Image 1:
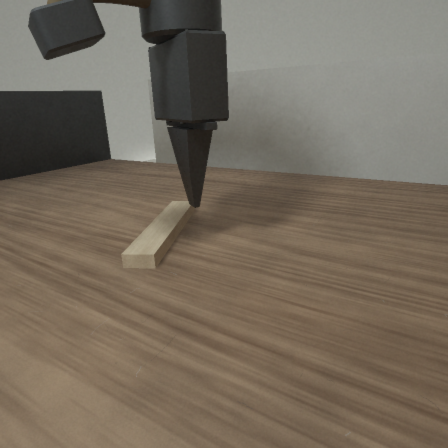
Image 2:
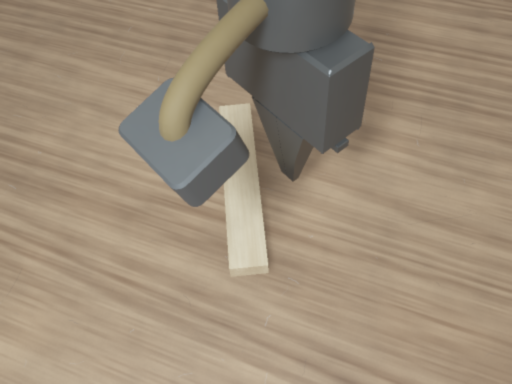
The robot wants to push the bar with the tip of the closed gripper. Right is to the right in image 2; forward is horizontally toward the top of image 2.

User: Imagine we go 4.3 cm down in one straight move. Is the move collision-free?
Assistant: No.
